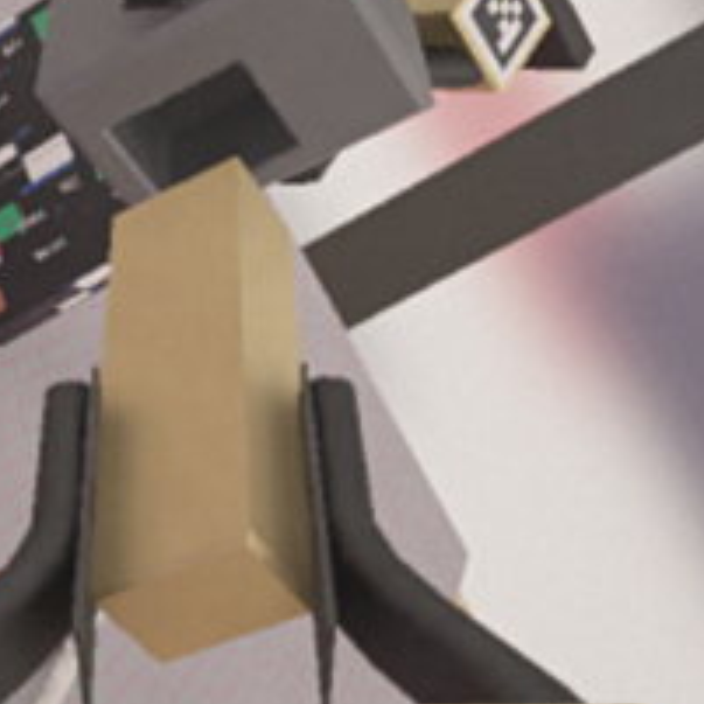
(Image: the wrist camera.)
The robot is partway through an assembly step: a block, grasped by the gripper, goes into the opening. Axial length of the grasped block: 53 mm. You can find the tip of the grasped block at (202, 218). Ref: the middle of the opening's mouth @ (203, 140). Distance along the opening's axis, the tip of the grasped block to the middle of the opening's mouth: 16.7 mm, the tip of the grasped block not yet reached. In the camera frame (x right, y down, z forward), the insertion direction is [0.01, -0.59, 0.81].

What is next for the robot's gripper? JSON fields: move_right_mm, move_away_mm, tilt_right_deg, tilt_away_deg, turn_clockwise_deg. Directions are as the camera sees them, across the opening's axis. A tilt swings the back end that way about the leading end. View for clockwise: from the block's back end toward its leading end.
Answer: {"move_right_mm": 0.3, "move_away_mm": 0.5, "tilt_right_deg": 0, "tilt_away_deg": 0, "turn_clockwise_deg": 0}
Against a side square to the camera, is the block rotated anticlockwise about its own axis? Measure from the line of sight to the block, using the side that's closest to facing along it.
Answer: Yes
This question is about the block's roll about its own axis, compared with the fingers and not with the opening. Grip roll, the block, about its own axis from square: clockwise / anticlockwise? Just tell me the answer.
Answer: Anticlockwise
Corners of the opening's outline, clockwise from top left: (107, 131), (239, 62), (299, 148), (170, 211)
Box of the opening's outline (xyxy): [107, 62, 299, 211]
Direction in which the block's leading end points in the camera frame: [0.02, -0.59, 0.80]
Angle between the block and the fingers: 1.0°
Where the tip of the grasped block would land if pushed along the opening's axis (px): (201, 136)
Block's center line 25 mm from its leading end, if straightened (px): (204, 371)
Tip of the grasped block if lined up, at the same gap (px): (204, 222)
